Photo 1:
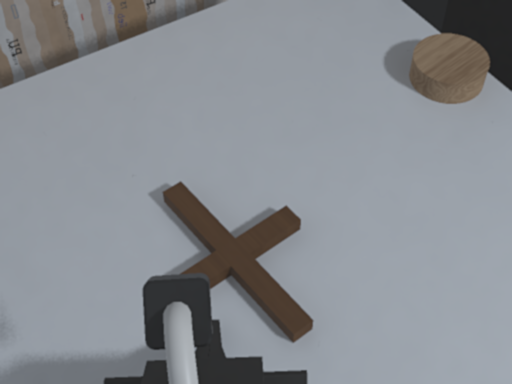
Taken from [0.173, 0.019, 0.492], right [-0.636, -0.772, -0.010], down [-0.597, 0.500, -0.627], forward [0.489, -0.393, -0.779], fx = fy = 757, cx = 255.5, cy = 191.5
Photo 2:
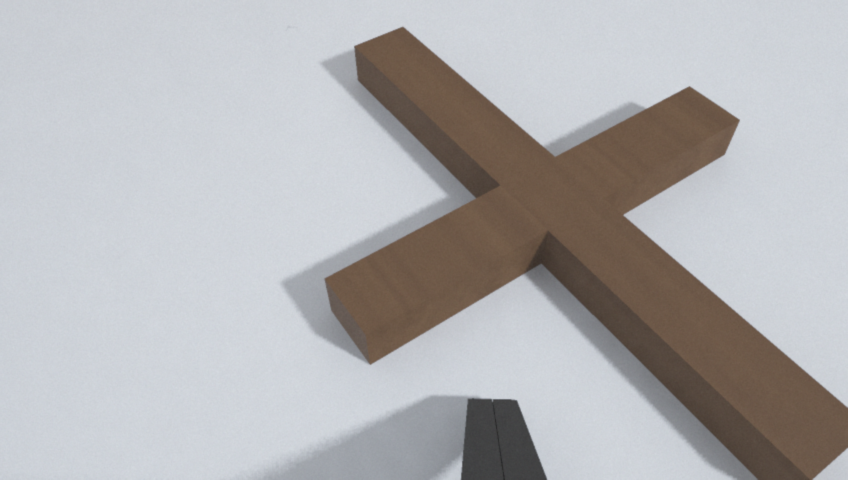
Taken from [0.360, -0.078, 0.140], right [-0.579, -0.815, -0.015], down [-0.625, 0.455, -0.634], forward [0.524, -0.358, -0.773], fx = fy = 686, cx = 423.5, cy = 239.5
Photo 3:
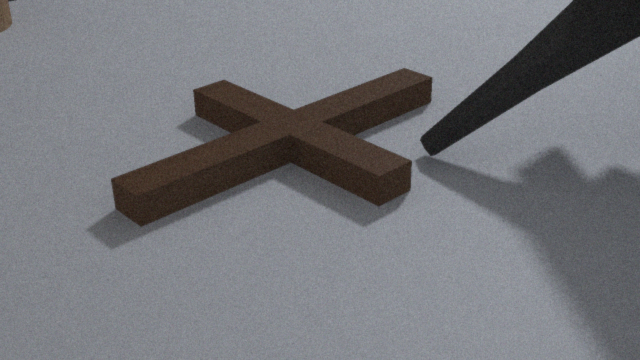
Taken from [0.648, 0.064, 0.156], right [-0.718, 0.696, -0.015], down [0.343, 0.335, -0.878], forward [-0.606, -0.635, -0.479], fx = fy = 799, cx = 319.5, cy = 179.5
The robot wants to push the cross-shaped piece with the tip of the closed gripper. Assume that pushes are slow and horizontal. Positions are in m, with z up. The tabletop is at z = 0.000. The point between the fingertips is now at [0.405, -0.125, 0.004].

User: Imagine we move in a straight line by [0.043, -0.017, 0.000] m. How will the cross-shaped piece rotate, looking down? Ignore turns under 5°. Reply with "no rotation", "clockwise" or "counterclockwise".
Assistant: clockwise

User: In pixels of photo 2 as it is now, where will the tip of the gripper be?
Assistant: [437, 243]

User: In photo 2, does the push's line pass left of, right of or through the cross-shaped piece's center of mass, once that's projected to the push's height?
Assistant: Left of it

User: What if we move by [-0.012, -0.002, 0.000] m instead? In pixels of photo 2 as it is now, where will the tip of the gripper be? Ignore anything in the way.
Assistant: [536, 448]

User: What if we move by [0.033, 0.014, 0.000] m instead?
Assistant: [351, 332]
